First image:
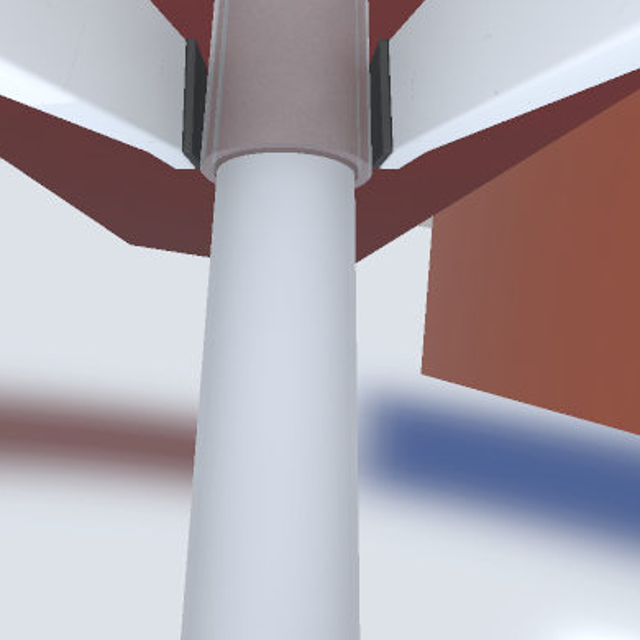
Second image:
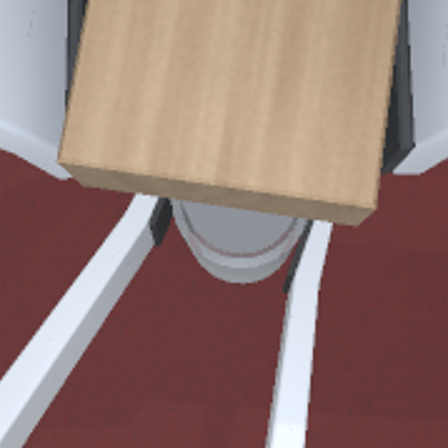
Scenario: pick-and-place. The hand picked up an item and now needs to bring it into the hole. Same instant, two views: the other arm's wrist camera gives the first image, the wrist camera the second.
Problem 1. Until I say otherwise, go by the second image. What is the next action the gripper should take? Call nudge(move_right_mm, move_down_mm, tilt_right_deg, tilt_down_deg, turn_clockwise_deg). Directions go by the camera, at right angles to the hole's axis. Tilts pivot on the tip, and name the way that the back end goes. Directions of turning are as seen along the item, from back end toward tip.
nudge(0.0, 0.0, 0, 0, 0)
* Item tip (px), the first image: (285, 176)
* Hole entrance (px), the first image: (286, 173)
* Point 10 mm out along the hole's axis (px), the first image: (284, 218)
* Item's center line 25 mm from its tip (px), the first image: (282, 293)
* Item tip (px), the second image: (241, 197)
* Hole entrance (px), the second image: (241, 197)
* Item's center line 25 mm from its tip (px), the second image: (241, 181)
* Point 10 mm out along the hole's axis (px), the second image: (241, 191)
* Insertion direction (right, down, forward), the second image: [-0.02, 0.19, 0.98]
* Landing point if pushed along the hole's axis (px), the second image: (241, 197)
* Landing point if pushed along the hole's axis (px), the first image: (286, 173)
